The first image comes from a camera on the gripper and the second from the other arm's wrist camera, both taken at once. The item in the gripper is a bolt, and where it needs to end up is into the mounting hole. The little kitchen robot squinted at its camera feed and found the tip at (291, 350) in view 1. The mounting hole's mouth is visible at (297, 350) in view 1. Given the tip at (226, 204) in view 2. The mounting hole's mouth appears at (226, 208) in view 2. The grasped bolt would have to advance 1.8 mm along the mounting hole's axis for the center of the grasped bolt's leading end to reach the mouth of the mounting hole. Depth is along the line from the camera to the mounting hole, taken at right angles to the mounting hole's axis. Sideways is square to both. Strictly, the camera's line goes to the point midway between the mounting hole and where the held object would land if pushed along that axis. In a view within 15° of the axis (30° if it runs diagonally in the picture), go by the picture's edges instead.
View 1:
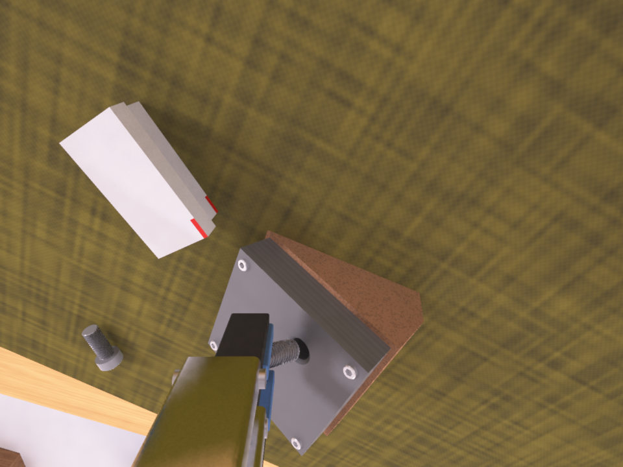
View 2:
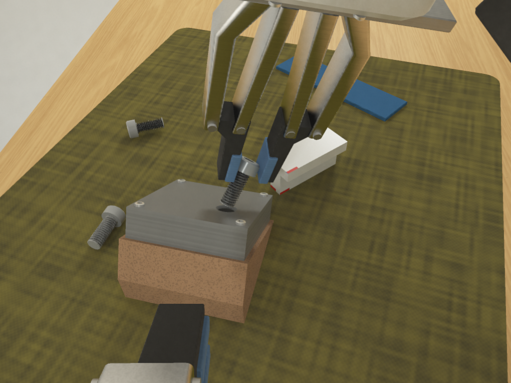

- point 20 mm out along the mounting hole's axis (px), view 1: (265, 375)
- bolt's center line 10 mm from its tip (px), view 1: (276, 353)
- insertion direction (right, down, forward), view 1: [0.61, -0.24, 0.75]
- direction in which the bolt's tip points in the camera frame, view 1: [0.56, 0.12, 0.82]
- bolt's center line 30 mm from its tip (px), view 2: (248, 162)
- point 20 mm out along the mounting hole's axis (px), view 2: (229, 177)
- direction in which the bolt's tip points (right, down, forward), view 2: [-0.46, 0.87, 0.15]
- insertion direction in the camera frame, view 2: [-0.11, 0.96, 0.26]
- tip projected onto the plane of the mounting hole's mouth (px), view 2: (226, 207)
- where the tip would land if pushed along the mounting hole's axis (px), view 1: (293, 348)
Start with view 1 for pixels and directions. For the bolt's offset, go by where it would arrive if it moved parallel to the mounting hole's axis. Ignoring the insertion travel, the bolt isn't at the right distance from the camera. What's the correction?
Bring it closer to the camera.
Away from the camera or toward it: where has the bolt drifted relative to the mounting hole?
Away from it
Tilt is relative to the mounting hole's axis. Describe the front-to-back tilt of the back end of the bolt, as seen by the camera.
Leaning toward the camera
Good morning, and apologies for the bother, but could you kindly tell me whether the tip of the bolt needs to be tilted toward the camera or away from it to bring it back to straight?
Toward
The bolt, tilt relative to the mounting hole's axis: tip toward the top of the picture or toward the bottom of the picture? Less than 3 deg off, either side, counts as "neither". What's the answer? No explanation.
down
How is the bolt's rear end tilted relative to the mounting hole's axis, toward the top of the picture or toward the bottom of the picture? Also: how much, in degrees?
up, 14 deg
